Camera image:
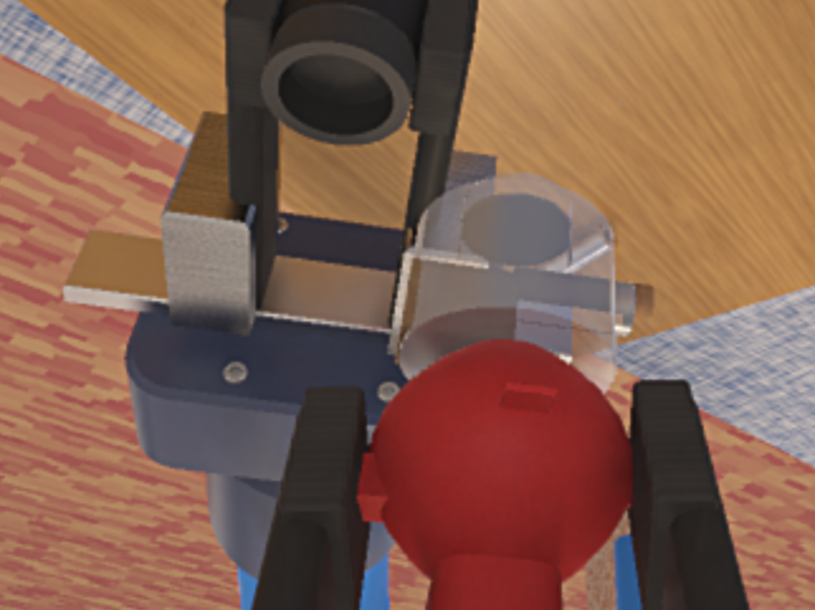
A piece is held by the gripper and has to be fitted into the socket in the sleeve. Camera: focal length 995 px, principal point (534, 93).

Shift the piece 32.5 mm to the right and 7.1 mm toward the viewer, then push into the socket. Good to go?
No. That move goes the wrong way. Shift the piece 32.5 mm to the left and 7.1 mm toward the viewer. Then slide it straight in.

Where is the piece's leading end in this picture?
(518, 205)

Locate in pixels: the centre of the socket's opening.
(336, 96)

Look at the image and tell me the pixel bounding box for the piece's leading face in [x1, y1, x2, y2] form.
[466, 172, 569, 236]

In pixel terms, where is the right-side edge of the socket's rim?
(393, 105)

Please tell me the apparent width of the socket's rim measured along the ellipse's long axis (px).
118 px

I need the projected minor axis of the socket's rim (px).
78 px

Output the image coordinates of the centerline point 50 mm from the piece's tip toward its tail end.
(498, 507)

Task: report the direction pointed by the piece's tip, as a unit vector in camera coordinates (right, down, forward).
[0.04, -0.71, 0.70]

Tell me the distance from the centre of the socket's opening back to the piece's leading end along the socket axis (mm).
11.6 mm

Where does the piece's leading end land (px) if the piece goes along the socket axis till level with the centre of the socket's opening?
(521, 152)

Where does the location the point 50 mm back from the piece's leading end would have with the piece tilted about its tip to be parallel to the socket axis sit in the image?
(498, 507)

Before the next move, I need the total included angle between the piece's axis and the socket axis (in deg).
0°
